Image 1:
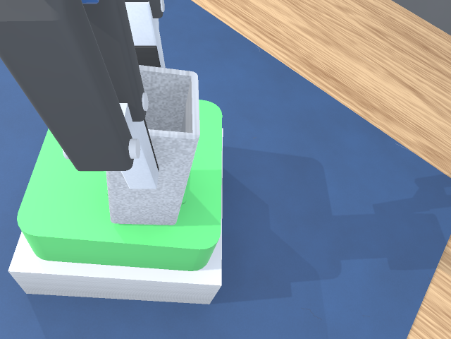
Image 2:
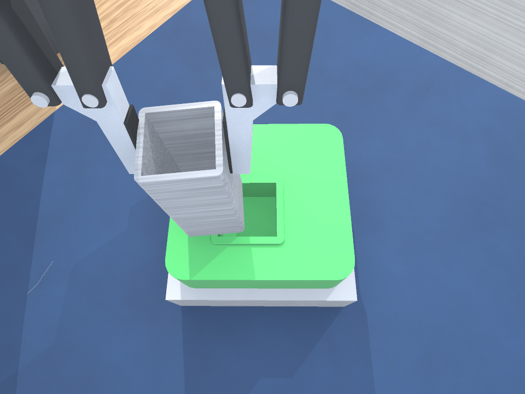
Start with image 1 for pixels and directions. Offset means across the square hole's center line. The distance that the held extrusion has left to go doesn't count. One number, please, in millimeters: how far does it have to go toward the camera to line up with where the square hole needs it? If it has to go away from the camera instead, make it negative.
-17.2 mm
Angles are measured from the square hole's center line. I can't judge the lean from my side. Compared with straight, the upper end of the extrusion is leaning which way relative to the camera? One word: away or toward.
toward
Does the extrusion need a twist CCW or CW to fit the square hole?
It needs a 4° twist CW.
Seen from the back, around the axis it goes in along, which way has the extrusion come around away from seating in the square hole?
Counterclockwise
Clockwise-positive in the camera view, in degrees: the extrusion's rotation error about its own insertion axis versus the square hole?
-4°
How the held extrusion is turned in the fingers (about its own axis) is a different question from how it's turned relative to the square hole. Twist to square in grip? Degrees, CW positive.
+4°
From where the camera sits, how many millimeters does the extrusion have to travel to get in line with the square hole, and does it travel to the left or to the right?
1.8 mm, to the right
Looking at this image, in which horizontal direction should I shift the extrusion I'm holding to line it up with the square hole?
To the right.
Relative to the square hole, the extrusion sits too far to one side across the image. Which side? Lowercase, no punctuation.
left
